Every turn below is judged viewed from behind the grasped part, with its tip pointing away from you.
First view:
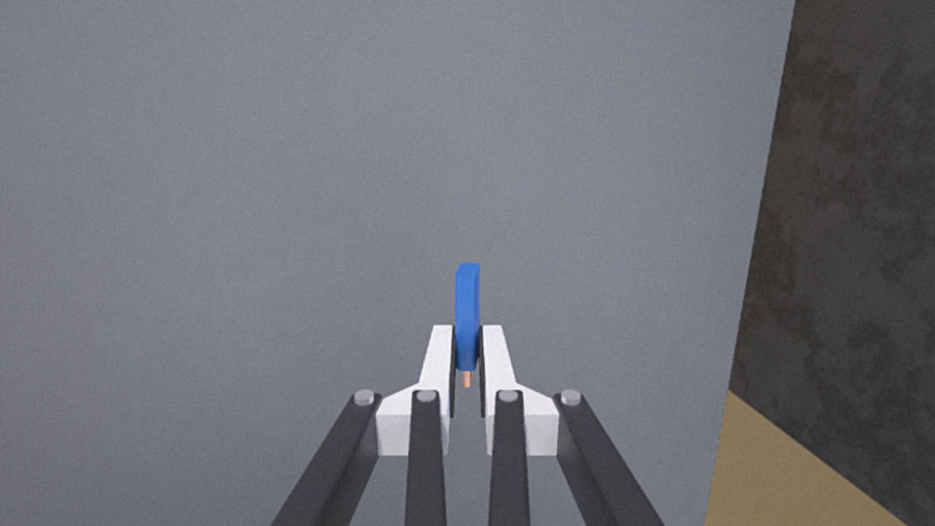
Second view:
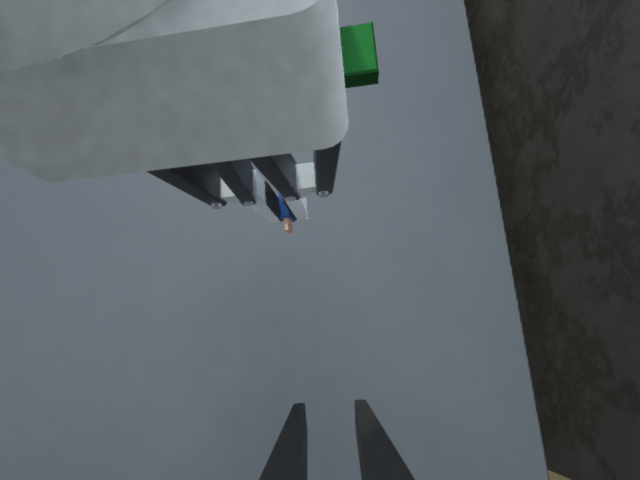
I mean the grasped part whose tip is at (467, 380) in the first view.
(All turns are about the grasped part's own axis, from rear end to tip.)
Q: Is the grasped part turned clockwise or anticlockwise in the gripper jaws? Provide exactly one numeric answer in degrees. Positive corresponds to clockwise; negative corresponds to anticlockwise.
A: 8
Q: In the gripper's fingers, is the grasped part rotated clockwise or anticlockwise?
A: clockwise
